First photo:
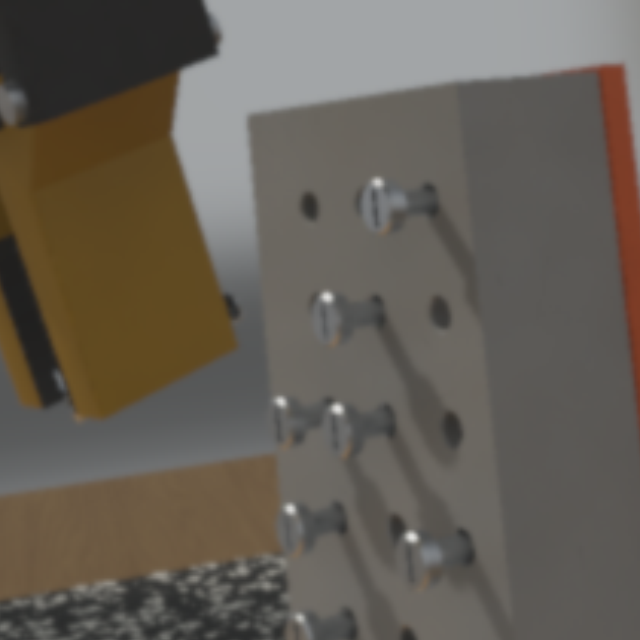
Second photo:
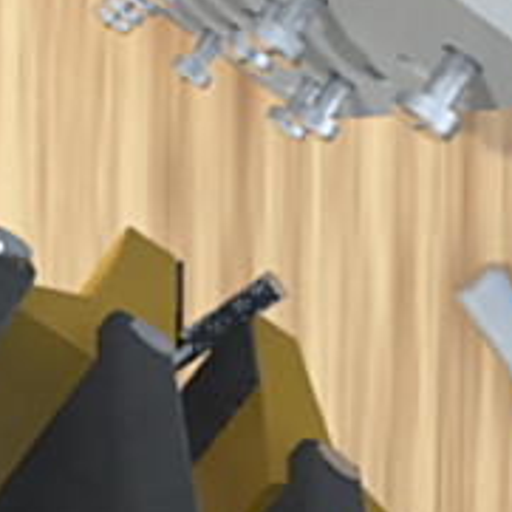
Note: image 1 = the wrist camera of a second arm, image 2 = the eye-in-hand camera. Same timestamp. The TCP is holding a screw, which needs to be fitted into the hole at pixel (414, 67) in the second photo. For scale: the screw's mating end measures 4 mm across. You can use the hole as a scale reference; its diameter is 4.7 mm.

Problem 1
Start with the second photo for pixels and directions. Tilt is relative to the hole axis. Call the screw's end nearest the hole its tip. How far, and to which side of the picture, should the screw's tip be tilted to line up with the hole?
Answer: 21° to the left
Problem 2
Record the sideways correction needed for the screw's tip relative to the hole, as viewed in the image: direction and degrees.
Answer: Left, 21°
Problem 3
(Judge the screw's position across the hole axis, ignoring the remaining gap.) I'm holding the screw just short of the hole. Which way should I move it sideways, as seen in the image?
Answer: Left.
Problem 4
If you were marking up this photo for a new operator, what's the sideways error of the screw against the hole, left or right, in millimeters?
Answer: Right, 0.7 mm
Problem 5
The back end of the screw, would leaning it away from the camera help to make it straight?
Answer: No
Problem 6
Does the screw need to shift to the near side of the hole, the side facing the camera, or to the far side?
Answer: far
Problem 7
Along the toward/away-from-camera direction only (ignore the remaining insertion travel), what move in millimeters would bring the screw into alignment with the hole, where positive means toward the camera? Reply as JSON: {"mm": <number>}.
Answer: {"mm": -5.9}
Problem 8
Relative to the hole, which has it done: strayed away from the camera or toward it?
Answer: toward
